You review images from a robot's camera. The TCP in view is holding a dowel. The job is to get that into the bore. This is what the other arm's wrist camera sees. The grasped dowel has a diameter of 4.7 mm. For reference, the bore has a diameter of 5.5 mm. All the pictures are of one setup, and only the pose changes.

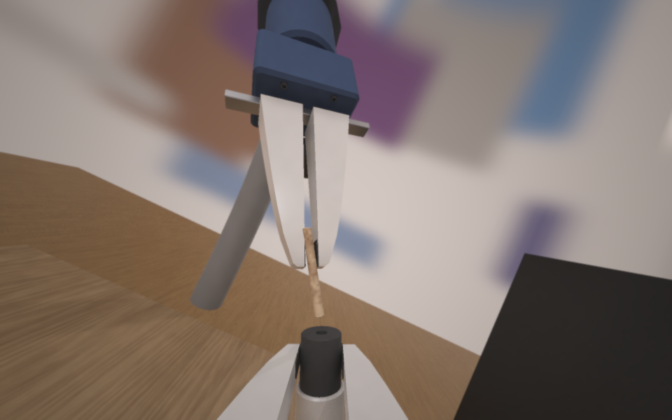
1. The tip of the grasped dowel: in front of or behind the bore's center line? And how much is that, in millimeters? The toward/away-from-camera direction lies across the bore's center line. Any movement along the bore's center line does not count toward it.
Behind, 4.1 mm
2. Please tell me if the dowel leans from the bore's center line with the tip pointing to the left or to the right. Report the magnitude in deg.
Right, 10°
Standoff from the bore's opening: 6.2 mm

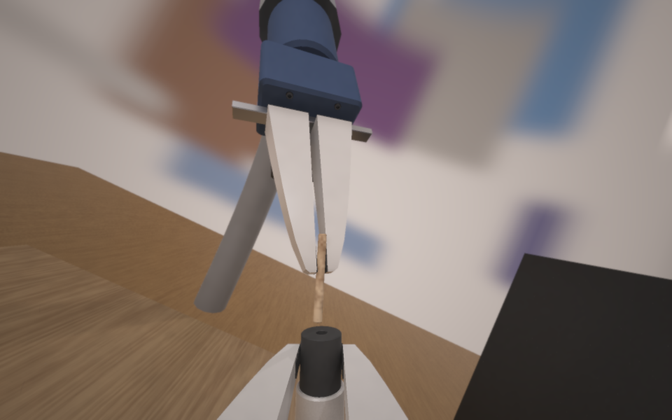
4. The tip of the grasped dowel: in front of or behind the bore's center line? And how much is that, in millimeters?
Behind, 7.2 mm
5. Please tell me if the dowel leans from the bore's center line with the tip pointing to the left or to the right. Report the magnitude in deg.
Left, 2°
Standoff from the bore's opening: 2.8 mm

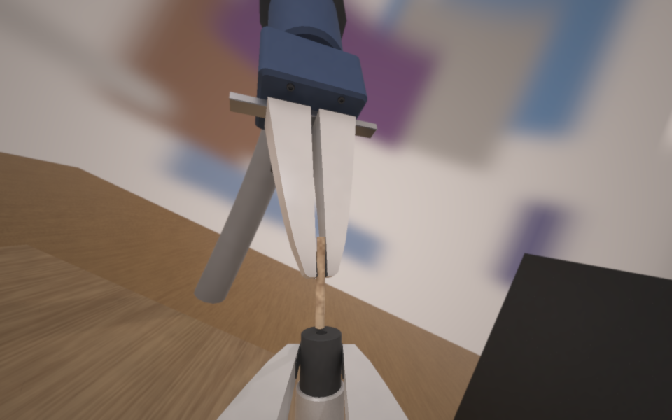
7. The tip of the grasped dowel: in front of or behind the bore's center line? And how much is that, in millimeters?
Behind, 3.7 mm
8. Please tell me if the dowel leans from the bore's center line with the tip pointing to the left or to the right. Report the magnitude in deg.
0°
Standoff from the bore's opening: 0.9 mm

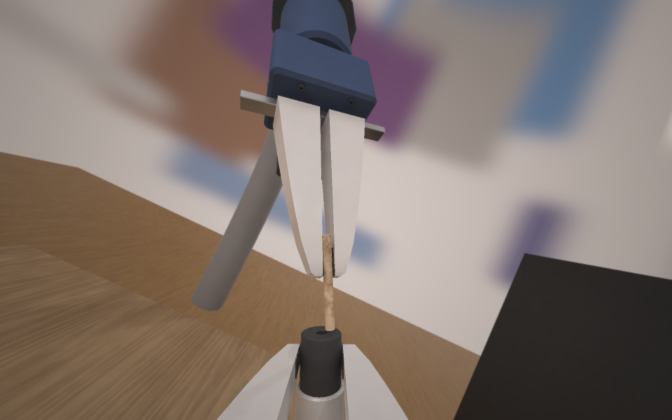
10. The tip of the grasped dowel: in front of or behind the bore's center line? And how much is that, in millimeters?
In front, 1.5 mm
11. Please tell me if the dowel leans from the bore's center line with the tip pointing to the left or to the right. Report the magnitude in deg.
Right, 3°
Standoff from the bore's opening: 1.7 mm

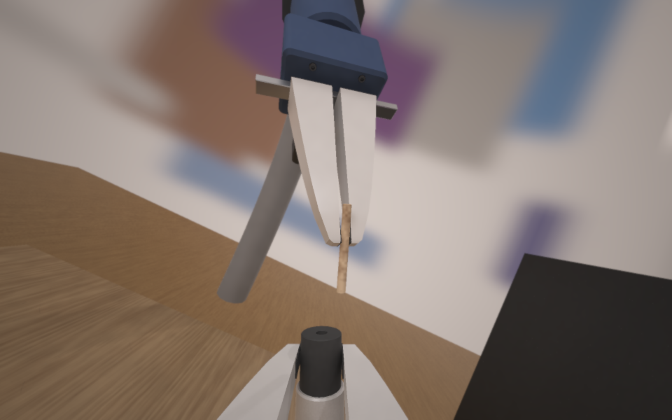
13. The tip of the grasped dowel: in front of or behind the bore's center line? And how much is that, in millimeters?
Behind, 2.3 mm
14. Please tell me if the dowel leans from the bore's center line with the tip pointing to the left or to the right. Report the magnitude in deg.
Left, 3°
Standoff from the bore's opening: 18.1 mm

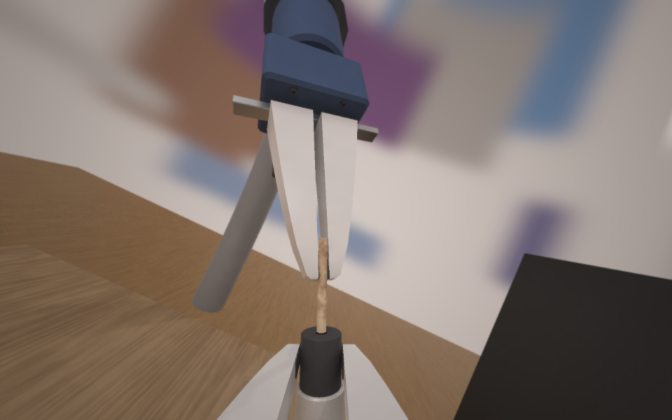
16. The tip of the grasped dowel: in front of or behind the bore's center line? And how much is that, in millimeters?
0.0 mm
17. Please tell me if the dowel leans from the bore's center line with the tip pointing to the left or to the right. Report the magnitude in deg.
0°
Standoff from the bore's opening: 0.1 mm

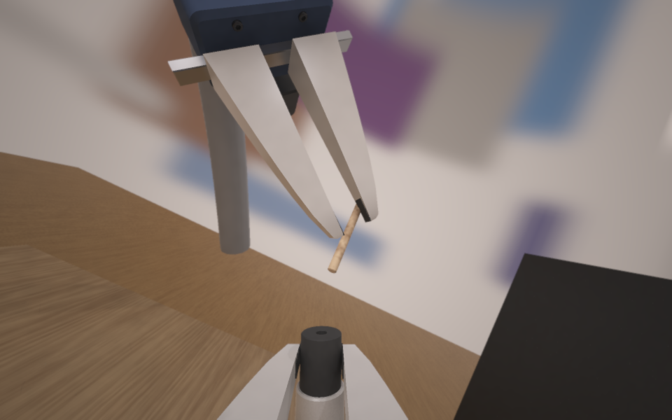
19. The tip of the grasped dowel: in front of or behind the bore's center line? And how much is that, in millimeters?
In front, 3.0 mm
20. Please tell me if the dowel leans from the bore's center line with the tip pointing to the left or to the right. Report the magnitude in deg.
Left, 22°
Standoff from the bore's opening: 29.2 mm

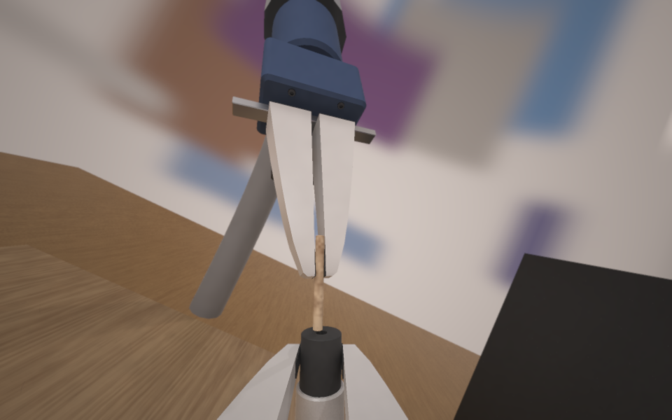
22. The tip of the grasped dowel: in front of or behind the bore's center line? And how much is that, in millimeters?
In front, 1.2 mm
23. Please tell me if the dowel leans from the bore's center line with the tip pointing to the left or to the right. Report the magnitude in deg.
0°
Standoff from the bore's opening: 1.4 mm
